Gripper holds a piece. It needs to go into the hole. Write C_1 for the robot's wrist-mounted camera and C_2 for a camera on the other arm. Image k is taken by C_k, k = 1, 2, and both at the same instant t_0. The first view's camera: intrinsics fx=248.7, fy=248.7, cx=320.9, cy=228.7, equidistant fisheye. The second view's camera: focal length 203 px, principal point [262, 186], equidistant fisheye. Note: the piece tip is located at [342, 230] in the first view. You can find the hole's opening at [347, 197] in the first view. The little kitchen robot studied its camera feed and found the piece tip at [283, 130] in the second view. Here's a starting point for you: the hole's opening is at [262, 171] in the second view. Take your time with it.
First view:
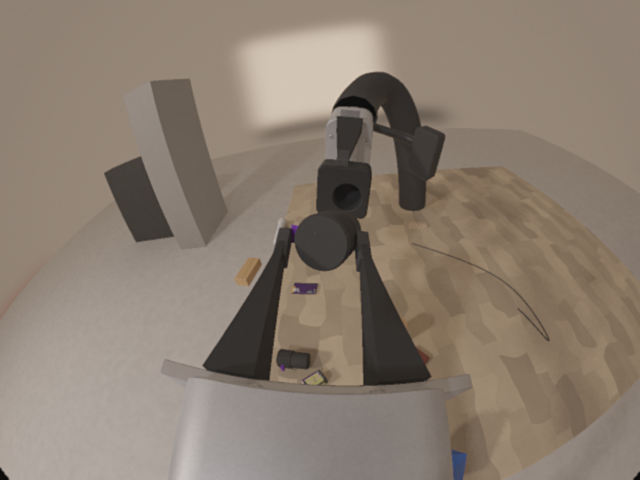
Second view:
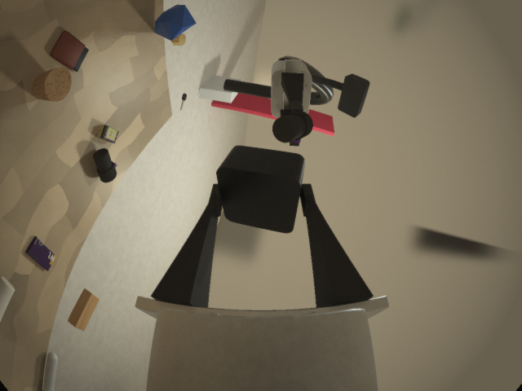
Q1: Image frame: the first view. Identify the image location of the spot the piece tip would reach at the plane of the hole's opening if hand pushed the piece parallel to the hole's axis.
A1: [348, 194]
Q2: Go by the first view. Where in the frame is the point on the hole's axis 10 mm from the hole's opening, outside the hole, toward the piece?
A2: [346, 201]
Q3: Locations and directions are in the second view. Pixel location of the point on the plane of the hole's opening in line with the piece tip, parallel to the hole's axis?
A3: [266, 171]
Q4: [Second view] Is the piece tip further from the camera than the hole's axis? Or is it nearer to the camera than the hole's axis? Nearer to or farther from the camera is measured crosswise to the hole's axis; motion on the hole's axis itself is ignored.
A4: nearer
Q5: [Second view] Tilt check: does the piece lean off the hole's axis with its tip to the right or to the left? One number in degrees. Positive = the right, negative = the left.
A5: -21
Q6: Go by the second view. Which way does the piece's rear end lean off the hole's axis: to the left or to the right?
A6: right
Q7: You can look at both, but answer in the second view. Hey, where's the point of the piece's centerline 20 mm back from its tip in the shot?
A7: [292, 127]
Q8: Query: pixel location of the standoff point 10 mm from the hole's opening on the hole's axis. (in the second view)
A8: [265, 163]
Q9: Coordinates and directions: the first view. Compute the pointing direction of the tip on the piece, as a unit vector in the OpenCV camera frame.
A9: [0.33, -0.15, 0.93]
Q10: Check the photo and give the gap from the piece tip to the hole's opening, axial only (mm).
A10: 65.6
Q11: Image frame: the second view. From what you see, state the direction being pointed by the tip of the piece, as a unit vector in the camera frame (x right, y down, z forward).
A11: [-0.54, 0.40, -0.74]
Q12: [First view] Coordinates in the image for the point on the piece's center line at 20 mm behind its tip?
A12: [334, 235]
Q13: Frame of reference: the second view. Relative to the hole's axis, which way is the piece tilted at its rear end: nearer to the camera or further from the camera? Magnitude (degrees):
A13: 6 degrees further
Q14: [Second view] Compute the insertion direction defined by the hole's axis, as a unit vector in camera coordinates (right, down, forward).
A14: [-0.26, 0.65, -0.72]
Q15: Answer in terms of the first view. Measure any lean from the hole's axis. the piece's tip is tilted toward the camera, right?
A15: no
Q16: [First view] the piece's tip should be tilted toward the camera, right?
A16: yes
